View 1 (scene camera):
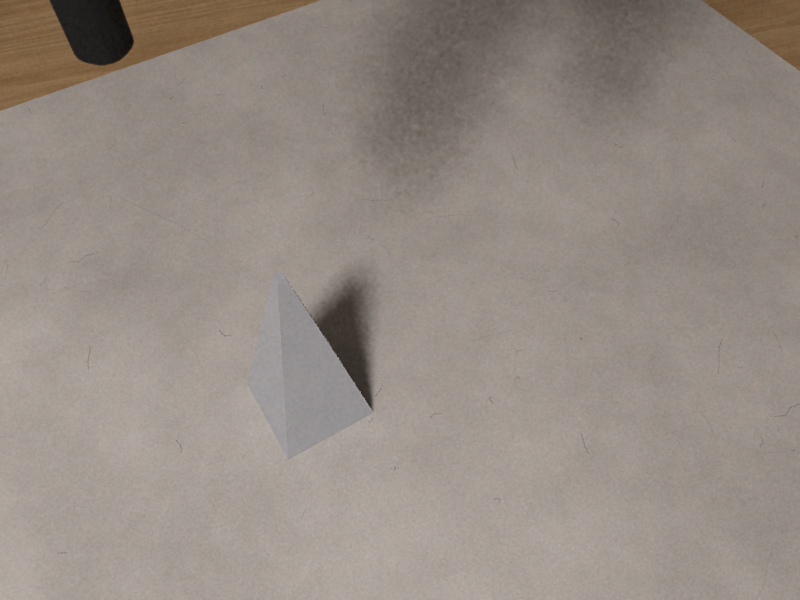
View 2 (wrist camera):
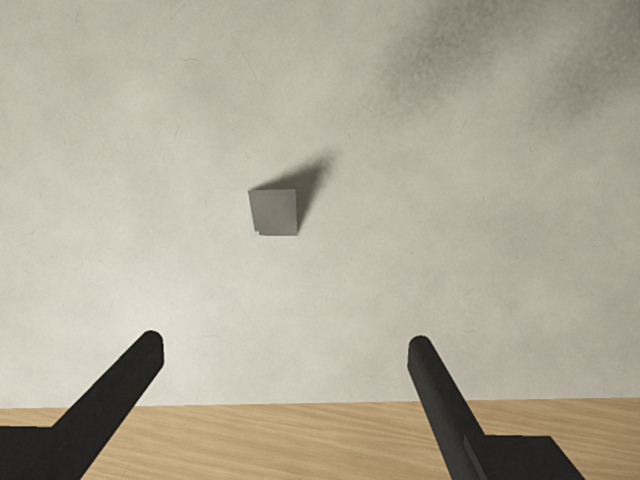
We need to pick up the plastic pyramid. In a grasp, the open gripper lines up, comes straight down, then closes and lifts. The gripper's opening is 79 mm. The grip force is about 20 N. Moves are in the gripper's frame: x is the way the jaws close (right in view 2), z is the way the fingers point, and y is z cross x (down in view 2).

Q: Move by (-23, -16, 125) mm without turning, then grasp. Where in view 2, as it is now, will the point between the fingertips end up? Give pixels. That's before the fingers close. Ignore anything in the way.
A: (264, 232)

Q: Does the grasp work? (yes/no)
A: yes

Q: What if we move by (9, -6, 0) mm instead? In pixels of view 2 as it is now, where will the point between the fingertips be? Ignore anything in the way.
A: (314, 336)

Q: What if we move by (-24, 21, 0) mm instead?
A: (215, 408)

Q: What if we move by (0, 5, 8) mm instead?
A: (288, 354)
